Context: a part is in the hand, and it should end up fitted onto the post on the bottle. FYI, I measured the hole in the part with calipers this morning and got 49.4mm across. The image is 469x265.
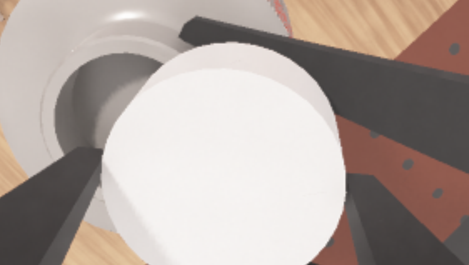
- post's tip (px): (127, 126)
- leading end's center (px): (232, 145)
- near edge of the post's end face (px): (152, 44)
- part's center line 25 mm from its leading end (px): (222, 184)
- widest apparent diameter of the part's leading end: 211 px
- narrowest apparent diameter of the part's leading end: 194 px
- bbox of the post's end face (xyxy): [41, 40, 216, 205]
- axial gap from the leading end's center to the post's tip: 3 mm
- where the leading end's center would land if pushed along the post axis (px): (232, 141)
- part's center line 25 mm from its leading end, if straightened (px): (227, 185)
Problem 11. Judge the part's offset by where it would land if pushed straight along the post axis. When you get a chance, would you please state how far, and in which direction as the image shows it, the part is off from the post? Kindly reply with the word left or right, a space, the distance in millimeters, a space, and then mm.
right 26 mm
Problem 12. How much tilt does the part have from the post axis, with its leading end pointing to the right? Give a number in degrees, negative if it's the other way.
3
